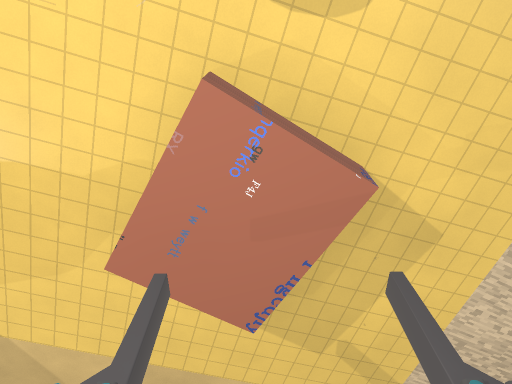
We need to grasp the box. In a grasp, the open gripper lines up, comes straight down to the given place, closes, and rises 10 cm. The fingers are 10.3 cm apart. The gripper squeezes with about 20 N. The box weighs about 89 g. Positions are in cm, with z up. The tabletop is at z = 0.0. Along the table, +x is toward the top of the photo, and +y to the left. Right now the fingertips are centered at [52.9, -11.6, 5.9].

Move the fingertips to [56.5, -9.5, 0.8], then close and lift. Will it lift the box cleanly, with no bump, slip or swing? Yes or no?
No
